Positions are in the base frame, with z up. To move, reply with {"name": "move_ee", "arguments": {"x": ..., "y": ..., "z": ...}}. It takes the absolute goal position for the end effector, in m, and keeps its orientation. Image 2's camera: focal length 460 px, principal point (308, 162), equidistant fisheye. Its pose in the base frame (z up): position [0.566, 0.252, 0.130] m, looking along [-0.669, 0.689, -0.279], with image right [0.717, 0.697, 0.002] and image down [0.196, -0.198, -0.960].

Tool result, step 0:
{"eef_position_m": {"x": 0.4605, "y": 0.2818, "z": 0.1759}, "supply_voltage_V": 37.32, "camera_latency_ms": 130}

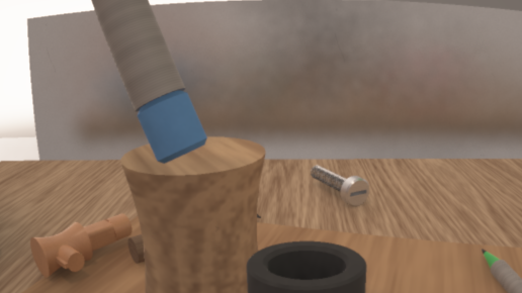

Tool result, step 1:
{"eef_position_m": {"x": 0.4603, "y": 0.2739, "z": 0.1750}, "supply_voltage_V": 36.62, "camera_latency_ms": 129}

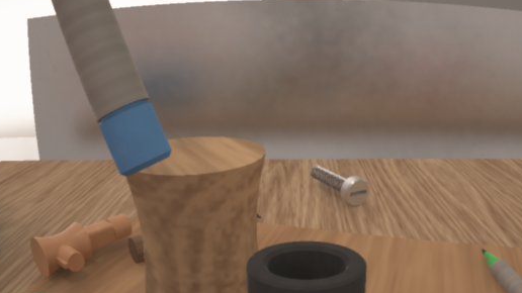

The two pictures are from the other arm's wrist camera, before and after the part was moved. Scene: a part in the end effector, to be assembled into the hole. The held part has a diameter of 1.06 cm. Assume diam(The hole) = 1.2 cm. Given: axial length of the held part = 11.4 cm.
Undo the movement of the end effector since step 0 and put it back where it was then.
{"name": "move_ee", "arguments": {"x": 0.4605, "y": 0.2818, "z": 0.1759}}
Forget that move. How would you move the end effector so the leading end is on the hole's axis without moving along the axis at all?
{"name": "move_ee", "arguments": {"x": 0.4912, "y": 0.2837, "z": 0.1764}}
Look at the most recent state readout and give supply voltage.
36.62 V
